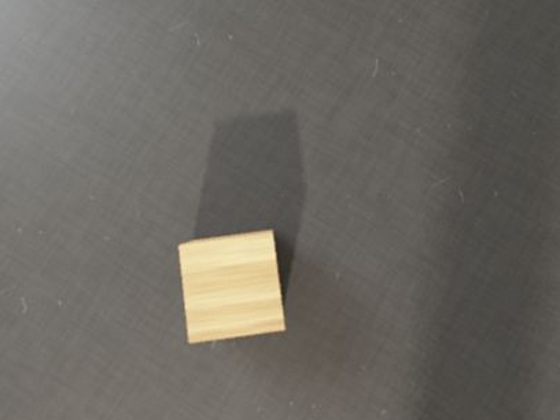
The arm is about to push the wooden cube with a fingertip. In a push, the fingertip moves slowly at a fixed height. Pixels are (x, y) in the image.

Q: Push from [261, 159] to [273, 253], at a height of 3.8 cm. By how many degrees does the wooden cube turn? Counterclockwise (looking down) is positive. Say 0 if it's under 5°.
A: -20
